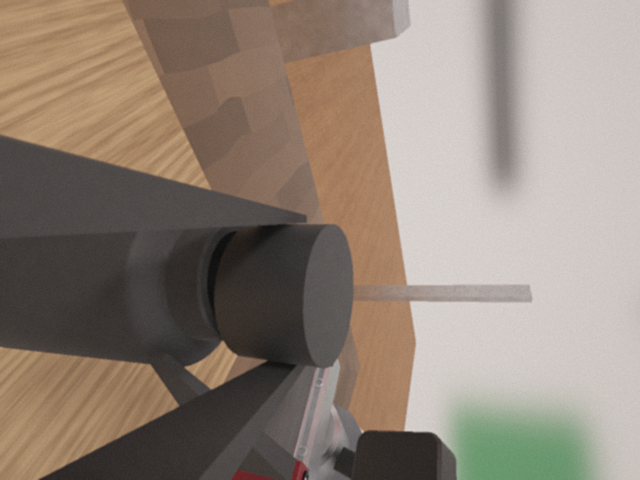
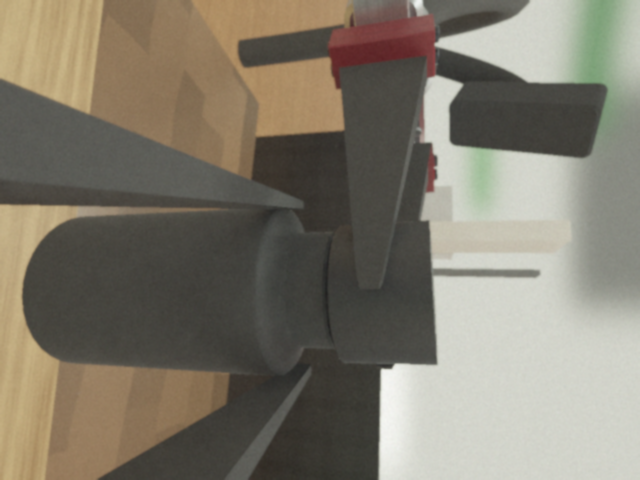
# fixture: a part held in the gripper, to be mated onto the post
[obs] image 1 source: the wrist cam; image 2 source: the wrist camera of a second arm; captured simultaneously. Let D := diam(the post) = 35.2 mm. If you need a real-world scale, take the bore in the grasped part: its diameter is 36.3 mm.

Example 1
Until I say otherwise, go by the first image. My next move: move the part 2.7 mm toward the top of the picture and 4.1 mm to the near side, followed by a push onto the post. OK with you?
No. Swing the part's rear end 2 degrees toward the top of the picture, pivoting on its leading end. Then make that move, and push it straight on.
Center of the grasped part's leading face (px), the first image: (254, 289)
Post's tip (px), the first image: (238, 280)
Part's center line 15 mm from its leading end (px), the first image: (299, 292)
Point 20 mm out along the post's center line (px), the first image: (300, 280)
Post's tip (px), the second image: (338, 289)
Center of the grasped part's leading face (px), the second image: (344, 292)
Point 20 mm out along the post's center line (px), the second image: (405, 289)
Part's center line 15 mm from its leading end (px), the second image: (396, 291)
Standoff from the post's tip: 3.0 mm
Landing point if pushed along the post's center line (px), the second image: (334, 292)
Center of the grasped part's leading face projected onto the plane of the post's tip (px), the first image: (245, 289)

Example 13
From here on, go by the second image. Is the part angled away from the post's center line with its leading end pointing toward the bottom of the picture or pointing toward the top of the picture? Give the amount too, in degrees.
1 degree down

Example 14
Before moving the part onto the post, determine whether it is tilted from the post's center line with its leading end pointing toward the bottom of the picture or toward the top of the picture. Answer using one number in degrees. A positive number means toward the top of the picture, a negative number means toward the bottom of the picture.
-1

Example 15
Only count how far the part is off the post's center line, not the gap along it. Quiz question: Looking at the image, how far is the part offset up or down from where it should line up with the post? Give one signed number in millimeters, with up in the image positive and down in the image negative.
-1.0 mm

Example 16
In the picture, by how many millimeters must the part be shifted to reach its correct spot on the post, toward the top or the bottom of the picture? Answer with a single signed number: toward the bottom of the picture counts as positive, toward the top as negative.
-1.0 mm

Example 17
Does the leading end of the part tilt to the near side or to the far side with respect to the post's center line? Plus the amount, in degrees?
2 degrees to the far side

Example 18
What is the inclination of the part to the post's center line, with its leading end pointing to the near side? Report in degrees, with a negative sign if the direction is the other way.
-2
